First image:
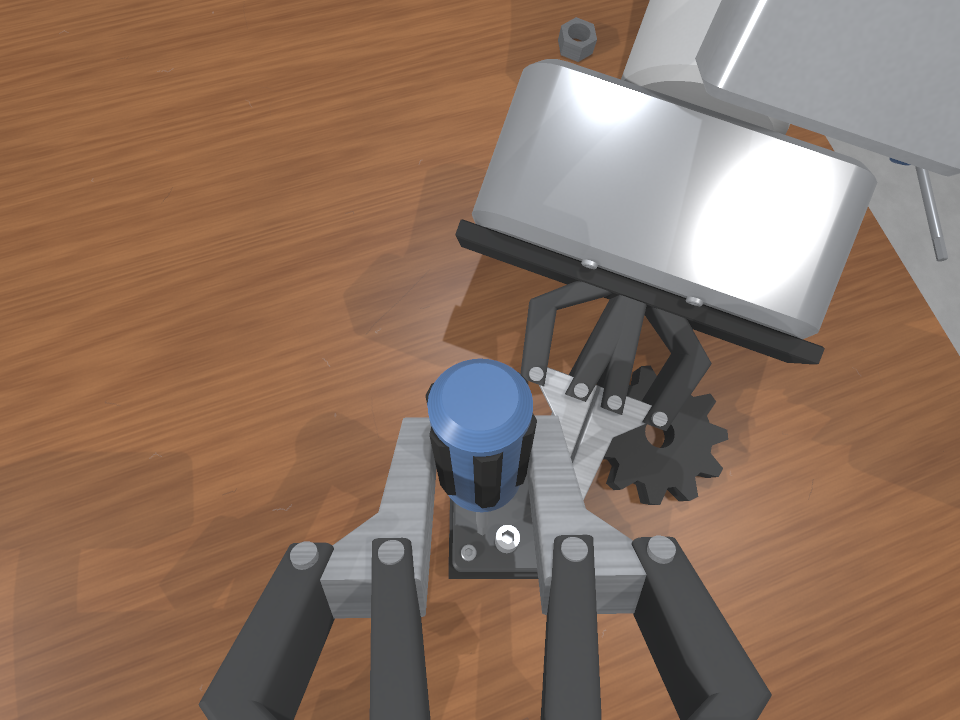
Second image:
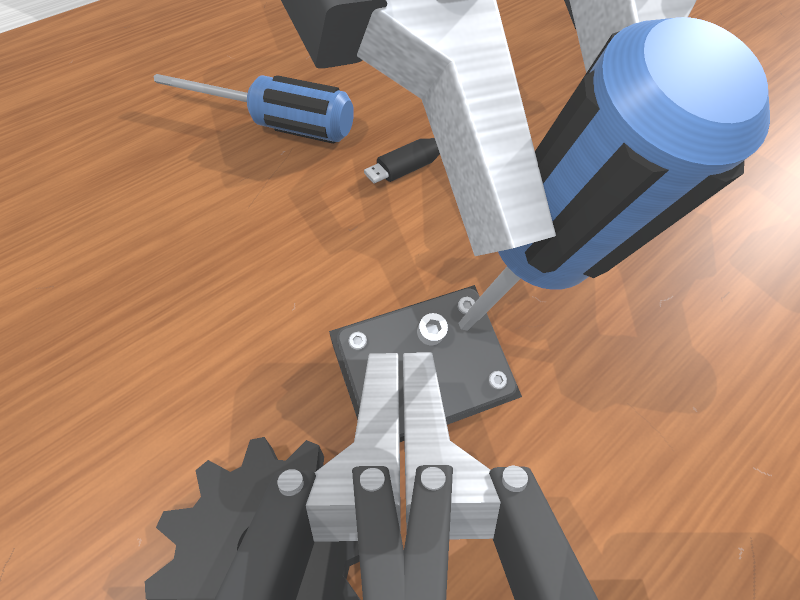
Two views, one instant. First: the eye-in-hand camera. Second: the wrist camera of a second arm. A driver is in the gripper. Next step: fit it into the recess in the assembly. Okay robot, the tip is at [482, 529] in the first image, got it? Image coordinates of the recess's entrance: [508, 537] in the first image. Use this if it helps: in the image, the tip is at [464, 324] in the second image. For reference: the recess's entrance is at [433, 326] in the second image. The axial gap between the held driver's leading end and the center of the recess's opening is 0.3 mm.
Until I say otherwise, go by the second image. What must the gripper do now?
Swing the driver's back end 3.7 degrees left, pivoting on its tip. Shift the driver 9.0 mm left and 0.8 mm down in the image. Then slide it straight in.
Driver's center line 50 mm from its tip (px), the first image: [481, 479]
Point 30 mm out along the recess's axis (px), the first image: [518, 511]
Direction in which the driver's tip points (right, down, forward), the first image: [0.01, 0.54, 0.84]
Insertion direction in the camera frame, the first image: [-0.06, 0.54, 0.84]
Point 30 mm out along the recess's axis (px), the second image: [453, 292]
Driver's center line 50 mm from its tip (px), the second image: [534, 250]
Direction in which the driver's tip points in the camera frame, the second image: [-0.15, 0.34, 0.93]
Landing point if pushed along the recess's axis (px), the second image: [464, 324]
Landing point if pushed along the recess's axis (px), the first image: [482, 530]
